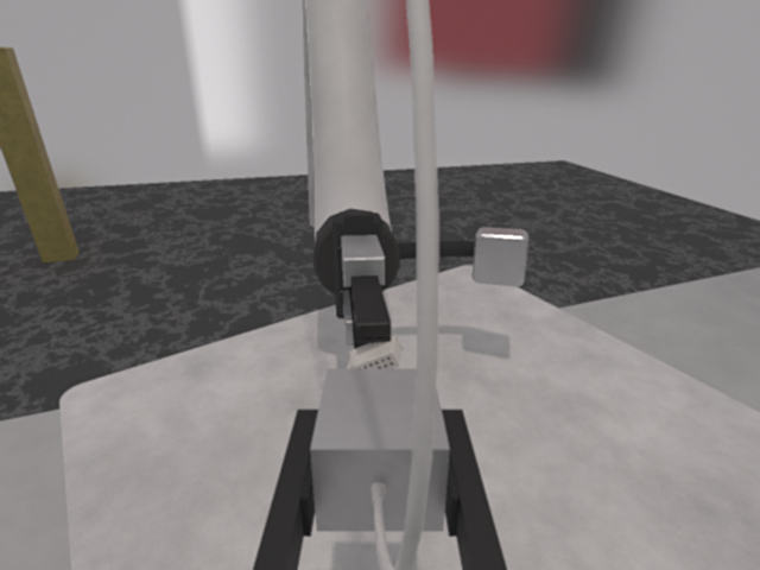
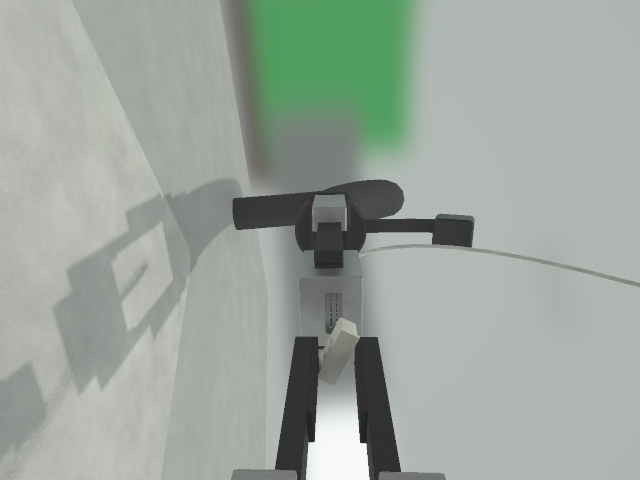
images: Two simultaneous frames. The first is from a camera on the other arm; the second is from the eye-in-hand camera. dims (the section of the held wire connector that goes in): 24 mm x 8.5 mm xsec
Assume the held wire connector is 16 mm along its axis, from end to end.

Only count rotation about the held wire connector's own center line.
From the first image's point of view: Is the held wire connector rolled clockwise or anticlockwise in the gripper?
anticlockwise
